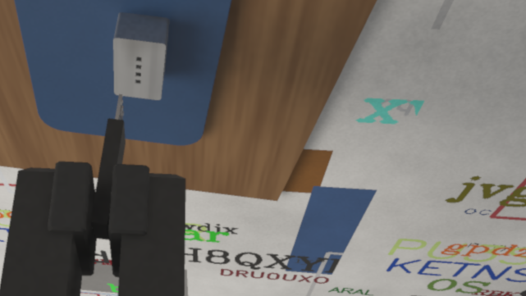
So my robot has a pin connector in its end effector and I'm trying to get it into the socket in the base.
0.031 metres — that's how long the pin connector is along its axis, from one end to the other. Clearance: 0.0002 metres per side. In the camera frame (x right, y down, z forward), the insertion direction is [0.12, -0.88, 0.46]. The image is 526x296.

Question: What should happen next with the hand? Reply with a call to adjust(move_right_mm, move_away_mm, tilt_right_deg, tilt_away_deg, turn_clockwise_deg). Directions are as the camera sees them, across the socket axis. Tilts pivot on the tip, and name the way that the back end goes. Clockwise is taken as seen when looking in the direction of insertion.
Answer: adjust(2.6, -2.9, -1, -9, 1)
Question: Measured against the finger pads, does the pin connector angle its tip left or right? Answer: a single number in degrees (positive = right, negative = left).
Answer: 5
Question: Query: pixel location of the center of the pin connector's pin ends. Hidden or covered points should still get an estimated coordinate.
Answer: (121, 103)
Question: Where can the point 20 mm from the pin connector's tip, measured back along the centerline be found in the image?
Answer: (108, 184)
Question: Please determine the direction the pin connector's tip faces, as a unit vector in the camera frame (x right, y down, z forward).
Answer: [0.12, -0.94, 0.31]
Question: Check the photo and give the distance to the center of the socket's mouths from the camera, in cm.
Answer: 13.7 cm
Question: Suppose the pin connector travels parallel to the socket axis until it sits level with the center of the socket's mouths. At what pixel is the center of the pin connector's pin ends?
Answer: (126, 77)
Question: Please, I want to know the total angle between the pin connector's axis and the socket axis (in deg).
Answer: 9
